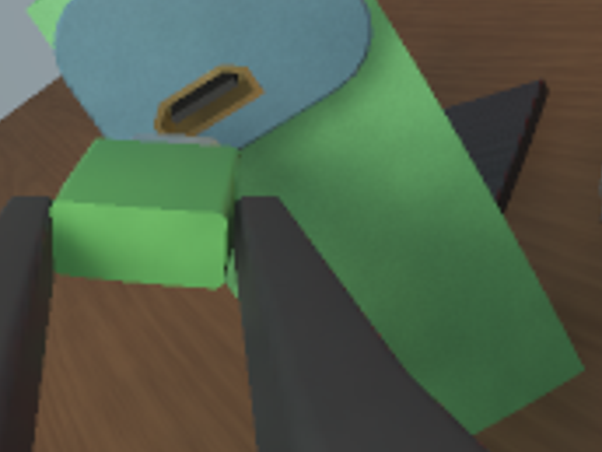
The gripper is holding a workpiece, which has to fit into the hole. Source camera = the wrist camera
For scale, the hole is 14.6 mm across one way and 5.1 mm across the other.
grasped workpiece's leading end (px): (175, 150)
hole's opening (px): (203, 103)
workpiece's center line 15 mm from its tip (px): (158, 192)
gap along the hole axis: 13 mm
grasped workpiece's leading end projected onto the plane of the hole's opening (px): (179, 116)
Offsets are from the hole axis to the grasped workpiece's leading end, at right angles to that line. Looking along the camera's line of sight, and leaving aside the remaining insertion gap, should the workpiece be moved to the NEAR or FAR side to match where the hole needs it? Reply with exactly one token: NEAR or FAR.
NEAR
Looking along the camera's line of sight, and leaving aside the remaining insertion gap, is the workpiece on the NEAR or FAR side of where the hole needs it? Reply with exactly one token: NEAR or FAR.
FAR
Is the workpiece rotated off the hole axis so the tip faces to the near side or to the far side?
far side
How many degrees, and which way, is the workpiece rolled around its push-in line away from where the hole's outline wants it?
35° clockwise.
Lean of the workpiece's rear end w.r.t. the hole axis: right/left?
left
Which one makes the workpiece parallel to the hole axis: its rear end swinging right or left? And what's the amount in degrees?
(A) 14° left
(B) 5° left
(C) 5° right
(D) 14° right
C
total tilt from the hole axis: 5°
